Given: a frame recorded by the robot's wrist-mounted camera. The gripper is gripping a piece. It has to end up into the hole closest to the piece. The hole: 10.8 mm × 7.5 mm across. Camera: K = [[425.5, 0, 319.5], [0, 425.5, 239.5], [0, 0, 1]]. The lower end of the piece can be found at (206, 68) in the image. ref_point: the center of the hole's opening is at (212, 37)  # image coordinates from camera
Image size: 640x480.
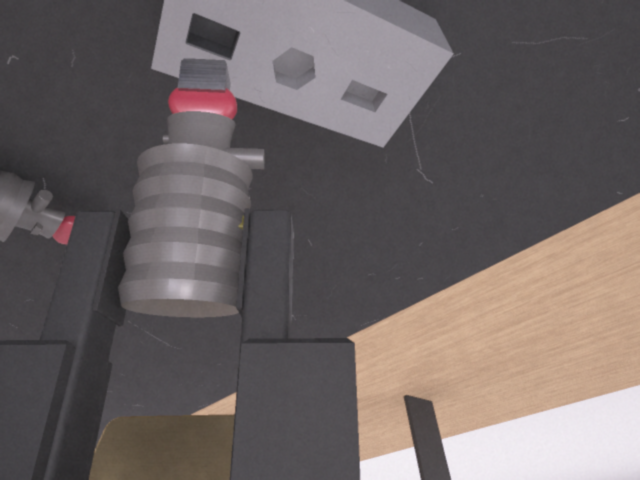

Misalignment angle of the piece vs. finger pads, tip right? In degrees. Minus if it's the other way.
0
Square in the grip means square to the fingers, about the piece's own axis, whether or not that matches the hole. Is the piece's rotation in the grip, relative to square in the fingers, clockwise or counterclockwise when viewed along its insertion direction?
Clockwise
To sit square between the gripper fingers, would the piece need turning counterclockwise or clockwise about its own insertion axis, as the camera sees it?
Counterclockwise
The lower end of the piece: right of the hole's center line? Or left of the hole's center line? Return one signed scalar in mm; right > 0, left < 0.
-0.5
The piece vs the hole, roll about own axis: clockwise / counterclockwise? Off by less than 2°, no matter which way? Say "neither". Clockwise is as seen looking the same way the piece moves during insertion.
Counterclockwise
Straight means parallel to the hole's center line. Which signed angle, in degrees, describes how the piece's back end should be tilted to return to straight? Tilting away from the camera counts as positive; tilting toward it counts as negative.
-19°
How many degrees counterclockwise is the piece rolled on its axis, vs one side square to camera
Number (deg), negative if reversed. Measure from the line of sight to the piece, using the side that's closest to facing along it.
14
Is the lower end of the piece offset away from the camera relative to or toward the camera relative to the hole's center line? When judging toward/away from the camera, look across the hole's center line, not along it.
Away
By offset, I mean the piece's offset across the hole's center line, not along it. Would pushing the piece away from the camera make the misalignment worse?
Yes
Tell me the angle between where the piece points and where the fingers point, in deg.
8
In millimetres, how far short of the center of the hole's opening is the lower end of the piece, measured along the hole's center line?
7.4 mm
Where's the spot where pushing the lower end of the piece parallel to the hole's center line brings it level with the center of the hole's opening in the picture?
(208, 52)
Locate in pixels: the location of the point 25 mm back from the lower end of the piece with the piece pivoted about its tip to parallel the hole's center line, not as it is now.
(199, 137)
